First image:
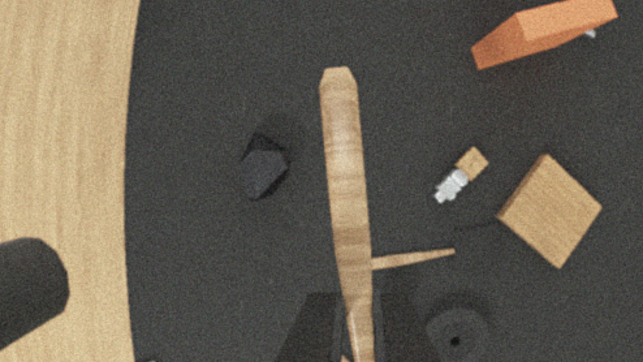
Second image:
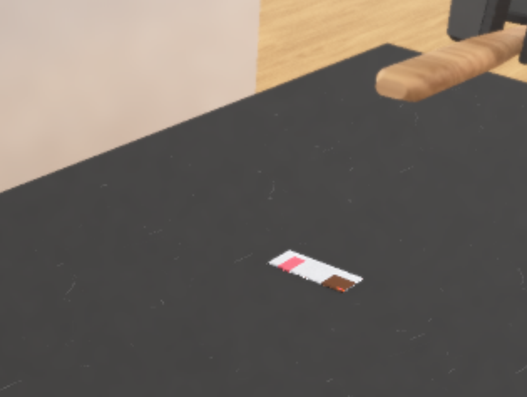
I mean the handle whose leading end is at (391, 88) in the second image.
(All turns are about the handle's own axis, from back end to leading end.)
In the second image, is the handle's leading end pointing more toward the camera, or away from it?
toward
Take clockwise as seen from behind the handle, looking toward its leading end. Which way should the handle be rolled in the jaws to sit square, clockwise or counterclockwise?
counterclockwise
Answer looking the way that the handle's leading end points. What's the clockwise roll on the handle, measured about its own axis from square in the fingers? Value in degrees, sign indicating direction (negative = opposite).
4
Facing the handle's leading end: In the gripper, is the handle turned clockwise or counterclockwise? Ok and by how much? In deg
counterclockwise, 4°
